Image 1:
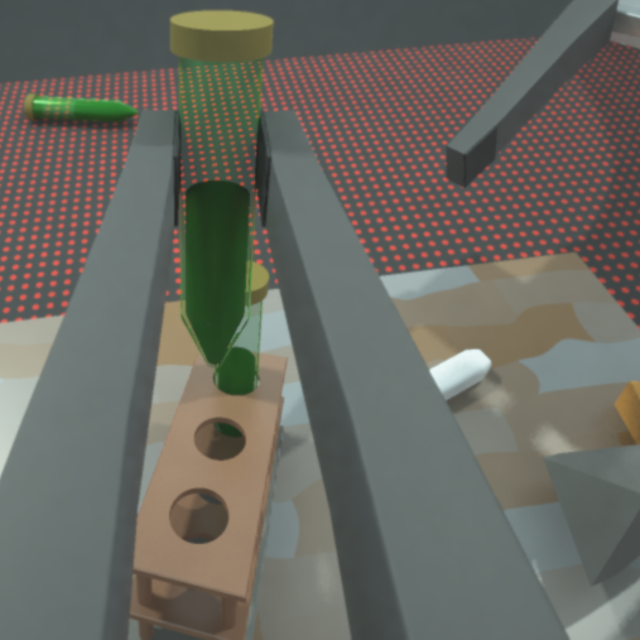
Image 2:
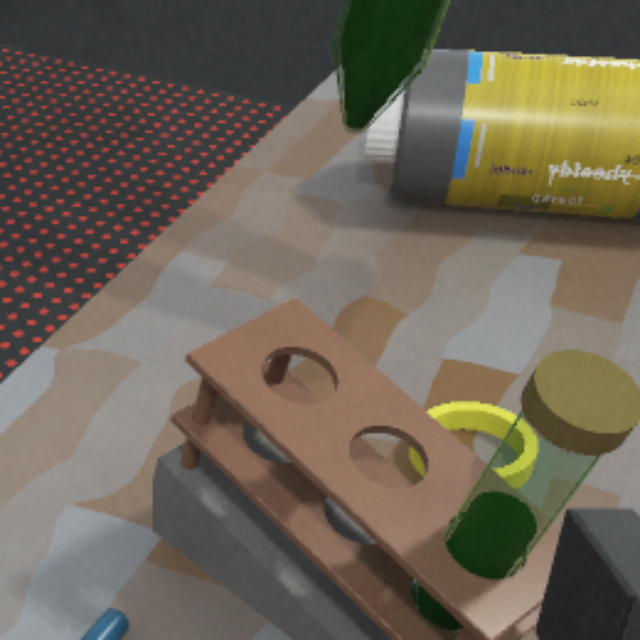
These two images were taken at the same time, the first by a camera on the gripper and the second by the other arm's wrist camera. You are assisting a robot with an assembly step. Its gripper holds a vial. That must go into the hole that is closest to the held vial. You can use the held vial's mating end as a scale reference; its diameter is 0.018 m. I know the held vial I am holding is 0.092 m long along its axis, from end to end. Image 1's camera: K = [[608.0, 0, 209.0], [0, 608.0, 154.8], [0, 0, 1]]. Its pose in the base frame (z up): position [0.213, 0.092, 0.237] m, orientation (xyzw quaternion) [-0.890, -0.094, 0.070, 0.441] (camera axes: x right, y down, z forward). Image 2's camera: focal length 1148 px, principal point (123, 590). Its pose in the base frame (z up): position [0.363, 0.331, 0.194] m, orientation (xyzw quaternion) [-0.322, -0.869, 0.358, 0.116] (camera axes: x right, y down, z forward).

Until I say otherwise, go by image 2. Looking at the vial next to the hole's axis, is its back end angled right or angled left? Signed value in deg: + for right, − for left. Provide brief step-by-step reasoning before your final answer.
Tip at (354, 127)
20 mm back along its center line: (386, 31)
If it were straight, that would be at (386, 31)
The difference has a component of 0.0 px right
At about 5.45 px/mm, that's 0.0 / 5.45 = 0.0 mm
Its back end leans asin(0.0 / 20) = 0° that way
So: 0
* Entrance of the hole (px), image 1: (199, 514)
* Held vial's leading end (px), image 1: (213, 361)
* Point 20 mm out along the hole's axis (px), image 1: (199, 470)
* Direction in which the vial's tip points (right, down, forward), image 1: [-0.01, 0.92, 0.40]
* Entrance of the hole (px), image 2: (299, 375)
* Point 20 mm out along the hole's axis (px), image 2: (321, 315)
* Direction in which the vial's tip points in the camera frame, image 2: [-0.13, 0.55, 0.83]
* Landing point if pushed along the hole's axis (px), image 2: (272, 370)
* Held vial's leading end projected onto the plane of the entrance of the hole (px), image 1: (210, 532)
